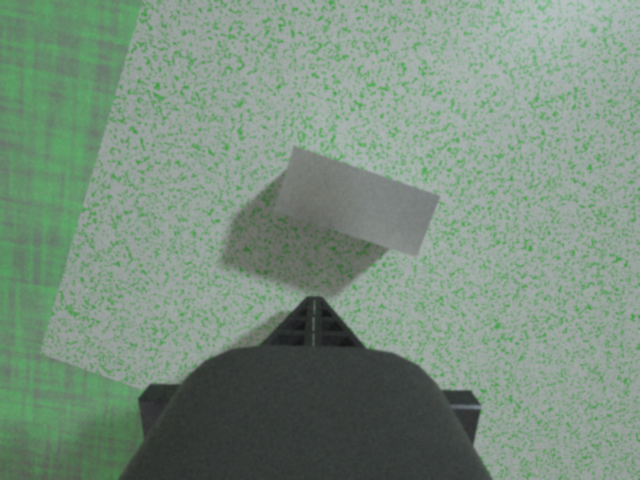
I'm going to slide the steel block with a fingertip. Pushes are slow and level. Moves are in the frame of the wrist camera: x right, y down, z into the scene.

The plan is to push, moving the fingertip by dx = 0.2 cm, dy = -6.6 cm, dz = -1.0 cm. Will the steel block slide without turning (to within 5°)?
No
